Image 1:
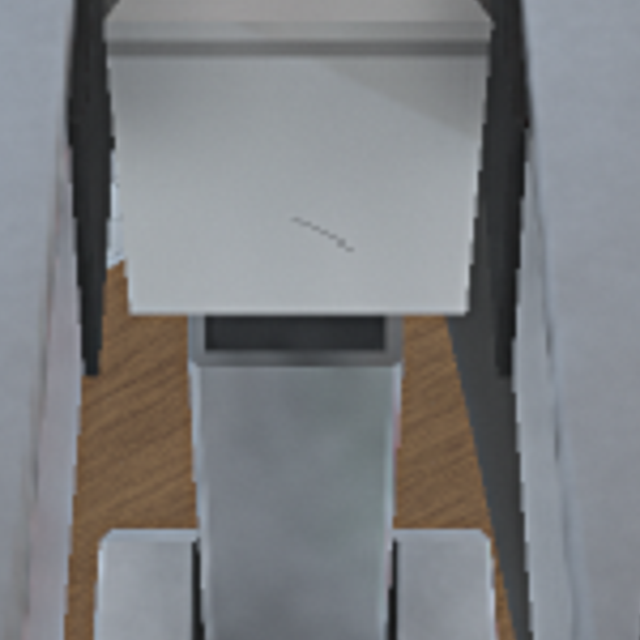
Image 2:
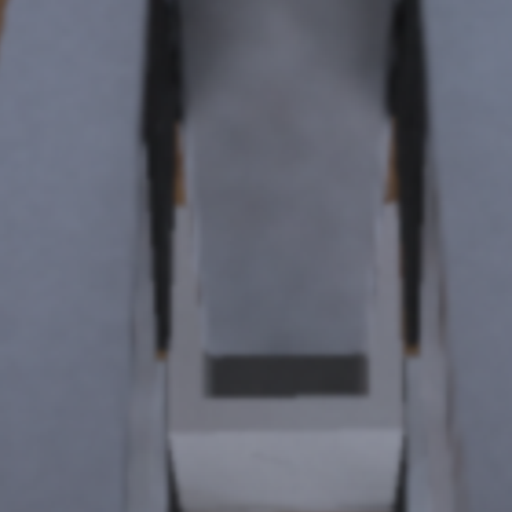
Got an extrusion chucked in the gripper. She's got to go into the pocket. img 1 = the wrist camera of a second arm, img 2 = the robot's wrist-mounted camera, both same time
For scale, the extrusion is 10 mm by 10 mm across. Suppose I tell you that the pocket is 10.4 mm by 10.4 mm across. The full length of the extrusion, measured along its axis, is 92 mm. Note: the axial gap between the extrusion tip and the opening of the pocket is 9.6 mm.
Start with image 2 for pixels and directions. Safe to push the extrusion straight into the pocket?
Yes. It's lined up and straight, so push it straight in.
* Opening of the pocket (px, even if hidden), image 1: [298, 166]
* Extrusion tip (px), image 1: [295, 270]
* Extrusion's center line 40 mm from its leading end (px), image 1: [295, 598]
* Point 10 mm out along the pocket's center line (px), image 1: [298, 272]
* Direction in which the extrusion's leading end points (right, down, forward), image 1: [0.00, -0.59, -0.81]
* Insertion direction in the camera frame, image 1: [0.00, -0.60, -0.80]
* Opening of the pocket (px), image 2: [284, 316]
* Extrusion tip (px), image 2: [286, 272]
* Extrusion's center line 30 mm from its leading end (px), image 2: [284, 91]
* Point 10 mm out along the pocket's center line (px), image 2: [284, 268]
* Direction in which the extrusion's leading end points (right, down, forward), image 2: [-0.01, 0.45, 0.89]
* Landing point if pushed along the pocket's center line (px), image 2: [286, 317]
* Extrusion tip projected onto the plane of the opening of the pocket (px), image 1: [295, 168]

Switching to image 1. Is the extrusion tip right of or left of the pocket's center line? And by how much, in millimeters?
Left, 0.1 mm
